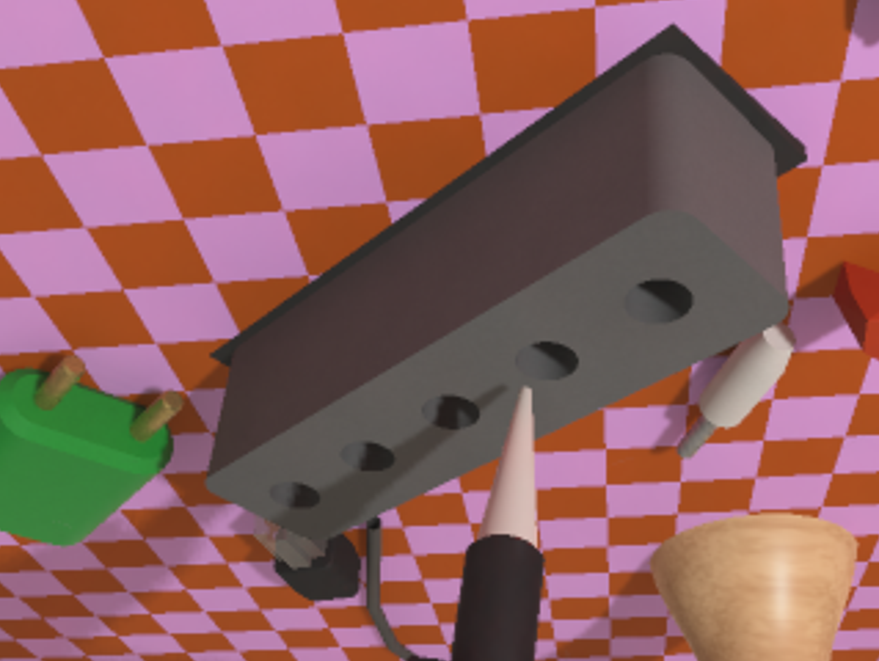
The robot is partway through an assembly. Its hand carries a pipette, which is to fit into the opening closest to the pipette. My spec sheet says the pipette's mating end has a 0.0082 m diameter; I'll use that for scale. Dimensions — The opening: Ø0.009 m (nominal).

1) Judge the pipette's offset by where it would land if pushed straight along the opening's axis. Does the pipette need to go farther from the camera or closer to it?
Closer to the camera, by 1.9 mm.
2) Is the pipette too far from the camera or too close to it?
Too far from the camera, by 1.9 mm.
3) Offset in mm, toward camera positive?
-1.9 mm
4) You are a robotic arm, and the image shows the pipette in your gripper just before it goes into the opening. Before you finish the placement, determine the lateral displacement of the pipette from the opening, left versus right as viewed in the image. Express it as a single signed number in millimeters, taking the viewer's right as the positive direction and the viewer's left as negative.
-2.8 mm
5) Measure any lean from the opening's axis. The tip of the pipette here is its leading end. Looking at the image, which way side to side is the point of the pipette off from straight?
Right
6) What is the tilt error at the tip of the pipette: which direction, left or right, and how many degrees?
Right, 3.3°
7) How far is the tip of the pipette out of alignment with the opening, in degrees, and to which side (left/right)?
3.3 degrees, right
